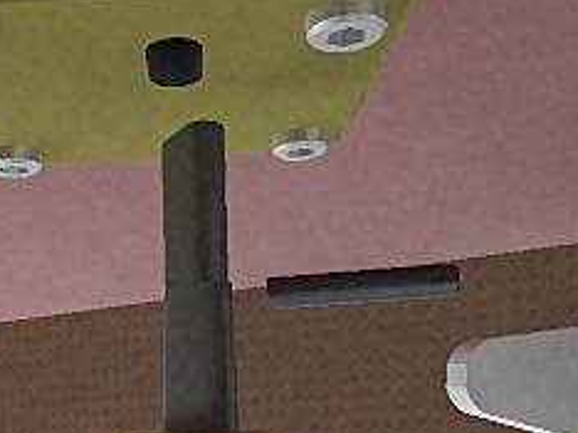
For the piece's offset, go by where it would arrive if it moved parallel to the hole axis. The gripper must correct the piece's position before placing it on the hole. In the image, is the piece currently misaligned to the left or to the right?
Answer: To the right
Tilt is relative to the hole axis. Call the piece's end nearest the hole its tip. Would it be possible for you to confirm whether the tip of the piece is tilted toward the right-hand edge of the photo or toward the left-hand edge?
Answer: It is tilted toward the right-hand edge.
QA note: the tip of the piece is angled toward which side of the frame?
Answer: Right
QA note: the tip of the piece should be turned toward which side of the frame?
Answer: Left
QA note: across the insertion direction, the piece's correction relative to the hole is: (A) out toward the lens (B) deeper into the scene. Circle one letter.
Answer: A
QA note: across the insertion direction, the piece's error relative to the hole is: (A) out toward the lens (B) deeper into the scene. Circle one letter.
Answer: B
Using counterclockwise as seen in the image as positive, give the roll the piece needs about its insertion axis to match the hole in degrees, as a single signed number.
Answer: 26
